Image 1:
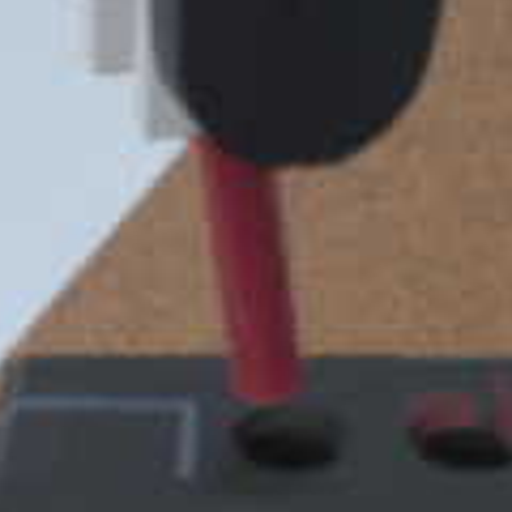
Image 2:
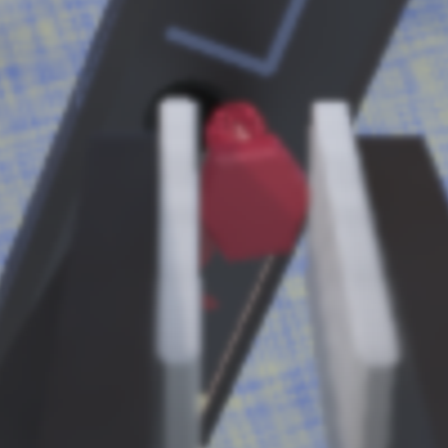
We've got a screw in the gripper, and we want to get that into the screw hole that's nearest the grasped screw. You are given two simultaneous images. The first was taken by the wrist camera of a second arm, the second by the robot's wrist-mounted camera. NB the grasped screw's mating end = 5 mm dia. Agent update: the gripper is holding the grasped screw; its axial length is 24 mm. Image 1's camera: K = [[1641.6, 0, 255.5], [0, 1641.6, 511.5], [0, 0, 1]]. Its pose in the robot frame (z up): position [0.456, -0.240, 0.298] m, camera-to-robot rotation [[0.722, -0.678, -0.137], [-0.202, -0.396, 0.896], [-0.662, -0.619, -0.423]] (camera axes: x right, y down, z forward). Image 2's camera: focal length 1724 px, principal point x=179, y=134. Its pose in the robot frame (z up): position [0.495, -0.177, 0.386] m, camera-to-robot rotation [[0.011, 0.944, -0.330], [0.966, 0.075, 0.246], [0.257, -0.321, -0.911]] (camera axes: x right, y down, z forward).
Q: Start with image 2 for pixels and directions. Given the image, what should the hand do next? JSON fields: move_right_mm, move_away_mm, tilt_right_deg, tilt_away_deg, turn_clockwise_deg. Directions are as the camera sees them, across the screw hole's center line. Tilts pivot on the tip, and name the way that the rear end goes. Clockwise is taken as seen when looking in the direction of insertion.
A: {"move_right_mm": -3.8, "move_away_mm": -0.1, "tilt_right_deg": -1, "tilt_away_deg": 7, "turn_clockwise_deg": 0}

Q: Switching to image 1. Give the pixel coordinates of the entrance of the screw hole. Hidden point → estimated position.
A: x=291, y=437

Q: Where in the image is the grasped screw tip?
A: x=268, y=384

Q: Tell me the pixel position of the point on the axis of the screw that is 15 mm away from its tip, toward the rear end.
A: x=241, y=186

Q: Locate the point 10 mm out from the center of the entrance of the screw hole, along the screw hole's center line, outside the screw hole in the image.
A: x=293, y=306

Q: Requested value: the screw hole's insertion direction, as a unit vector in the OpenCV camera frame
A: [0.00, 0.81, 0.58]

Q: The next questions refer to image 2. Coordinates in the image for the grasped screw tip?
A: x=236, y=131

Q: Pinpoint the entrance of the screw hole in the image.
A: x=191, y=125

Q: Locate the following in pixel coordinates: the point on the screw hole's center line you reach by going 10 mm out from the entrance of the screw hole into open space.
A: x=193, y=167

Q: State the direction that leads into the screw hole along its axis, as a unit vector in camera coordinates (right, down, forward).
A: [-0.01, -0.34, 0.94]

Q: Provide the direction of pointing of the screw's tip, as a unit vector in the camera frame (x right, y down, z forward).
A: [-0.02, -0.22, 0.98]

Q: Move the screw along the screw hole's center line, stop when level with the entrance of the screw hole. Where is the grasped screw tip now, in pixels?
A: x=235, y=123

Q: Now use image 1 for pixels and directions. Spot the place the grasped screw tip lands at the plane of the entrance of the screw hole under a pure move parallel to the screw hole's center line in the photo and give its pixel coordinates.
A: x=268, y=410

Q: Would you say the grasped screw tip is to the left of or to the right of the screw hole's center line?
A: left

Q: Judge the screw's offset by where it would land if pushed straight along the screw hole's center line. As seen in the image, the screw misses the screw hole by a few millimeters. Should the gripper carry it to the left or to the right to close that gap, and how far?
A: To the right, 1.6 mm
